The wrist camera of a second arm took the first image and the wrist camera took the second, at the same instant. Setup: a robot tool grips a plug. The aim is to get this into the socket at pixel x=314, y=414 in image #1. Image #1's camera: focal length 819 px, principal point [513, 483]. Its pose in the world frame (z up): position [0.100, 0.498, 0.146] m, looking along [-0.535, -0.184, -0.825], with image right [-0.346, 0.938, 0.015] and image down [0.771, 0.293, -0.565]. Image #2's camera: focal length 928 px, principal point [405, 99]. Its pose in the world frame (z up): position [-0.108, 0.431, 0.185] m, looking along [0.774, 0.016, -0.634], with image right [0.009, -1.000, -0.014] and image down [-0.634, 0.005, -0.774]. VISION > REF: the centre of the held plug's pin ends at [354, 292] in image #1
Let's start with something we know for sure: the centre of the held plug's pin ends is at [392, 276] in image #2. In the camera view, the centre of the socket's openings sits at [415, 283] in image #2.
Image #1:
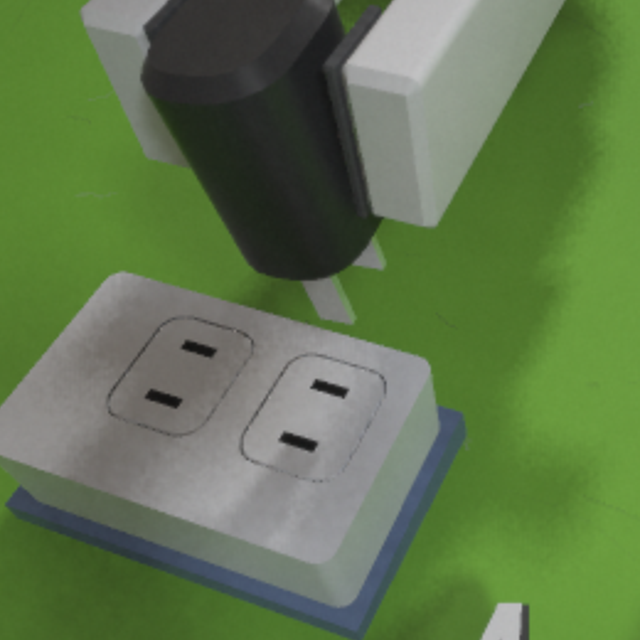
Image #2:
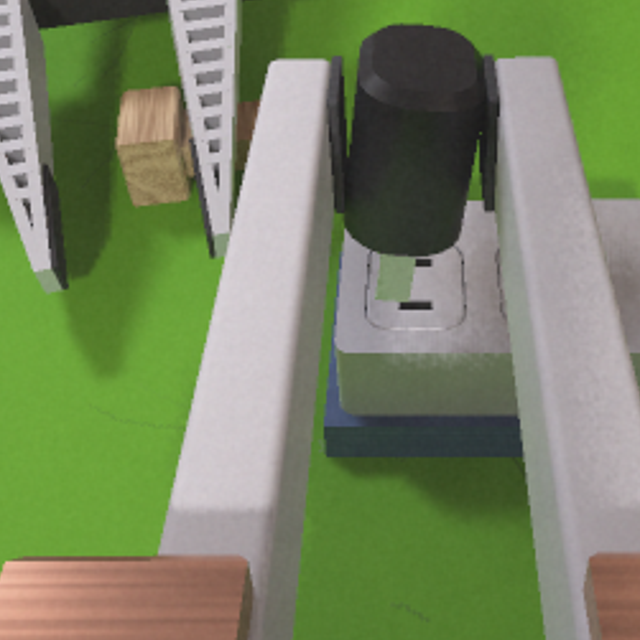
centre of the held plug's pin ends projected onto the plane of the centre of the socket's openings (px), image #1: [371, 358]
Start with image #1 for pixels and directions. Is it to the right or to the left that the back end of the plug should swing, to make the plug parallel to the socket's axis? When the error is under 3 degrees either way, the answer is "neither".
right
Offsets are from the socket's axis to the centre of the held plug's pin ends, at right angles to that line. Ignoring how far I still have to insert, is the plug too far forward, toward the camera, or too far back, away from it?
It's too far back.
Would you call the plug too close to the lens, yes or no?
No
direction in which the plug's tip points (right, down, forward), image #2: [-0.12, 0.84, 0.52]
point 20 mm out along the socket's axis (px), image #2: [414, 214]
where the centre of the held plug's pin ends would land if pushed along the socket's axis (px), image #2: [394, 339]
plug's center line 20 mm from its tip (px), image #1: [313, 201]
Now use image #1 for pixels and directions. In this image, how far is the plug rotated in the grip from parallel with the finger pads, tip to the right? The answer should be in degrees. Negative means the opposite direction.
+7
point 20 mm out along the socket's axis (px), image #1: [287, 344]
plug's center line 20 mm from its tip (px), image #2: [404, 193]
